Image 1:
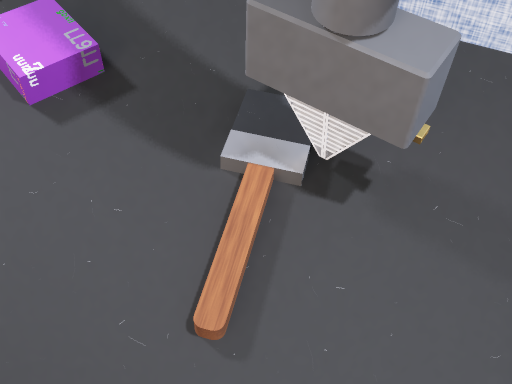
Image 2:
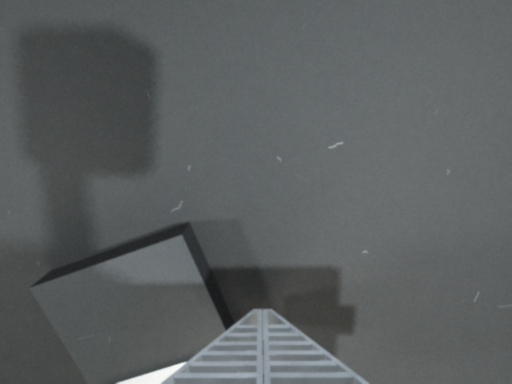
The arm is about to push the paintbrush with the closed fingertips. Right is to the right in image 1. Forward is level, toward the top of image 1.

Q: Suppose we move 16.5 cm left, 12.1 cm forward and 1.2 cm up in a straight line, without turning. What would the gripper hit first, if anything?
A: The paintbrush
